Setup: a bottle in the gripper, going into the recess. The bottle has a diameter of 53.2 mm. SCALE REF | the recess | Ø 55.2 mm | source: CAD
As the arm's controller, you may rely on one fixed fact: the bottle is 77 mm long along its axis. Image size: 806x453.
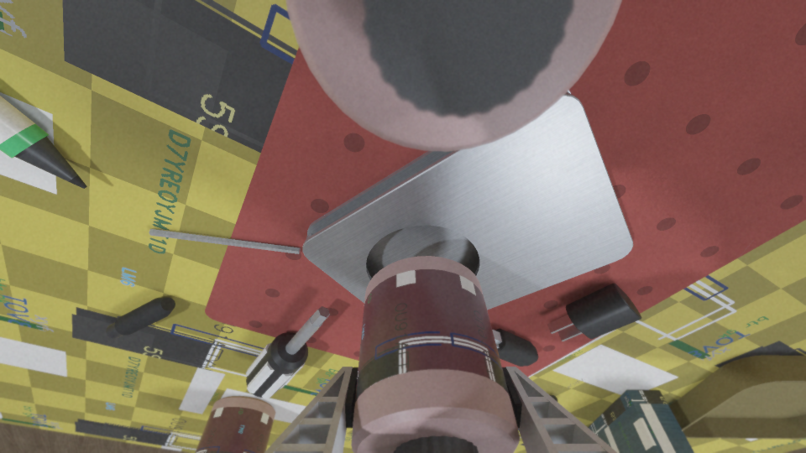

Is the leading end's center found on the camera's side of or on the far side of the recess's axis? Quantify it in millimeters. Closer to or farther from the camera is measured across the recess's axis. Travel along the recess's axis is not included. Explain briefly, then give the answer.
Leading end at (422, 295), recess at (422, 268)
Gap along the axis ≈ 14.2 mm
Pushed straight in, it lands at (421, 272)
Its miss has a component of 4.1 px away from the camera
Scale that way ≈ 1.37 px/mm
Offset = 4.1 / 1.37 = 3.0 mm
So: 3.0 mm to the far side
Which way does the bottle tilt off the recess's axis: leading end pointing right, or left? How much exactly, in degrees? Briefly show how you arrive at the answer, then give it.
Leading end at (422, 295)
50 mm back along its center line: (431, 405)
If it were straight, that would be at (429, 409)
The difference has a component of 2.3 px right
At about 2.86 px/mm, that's 2.3 / 2.86 = 0.8 mm
Its back end leans asin(0.8 / 50) = 1° that way, so its leading end points left
So: 1° left
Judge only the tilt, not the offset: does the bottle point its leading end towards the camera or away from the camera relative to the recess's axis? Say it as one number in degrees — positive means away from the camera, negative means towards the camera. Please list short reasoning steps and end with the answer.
If it were straight, the bottle would be seen about 52° from end-on
It's seen about 49° from end-on
Its back end leans 52 - 49 = 3° towards the camera, so its leading end points away from the camera
So: 3
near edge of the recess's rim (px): (420, 225)
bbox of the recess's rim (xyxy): [366, 225, 479, 302]
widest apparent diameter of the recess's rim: 114 px
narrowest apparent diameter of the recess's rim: 77 px
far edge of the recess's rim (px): (424, 302)
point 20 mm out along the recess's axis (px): (424, 301)
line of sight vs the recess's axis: 48°
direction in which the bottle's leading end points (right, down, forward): [-0.01, -0.61, 0.79]
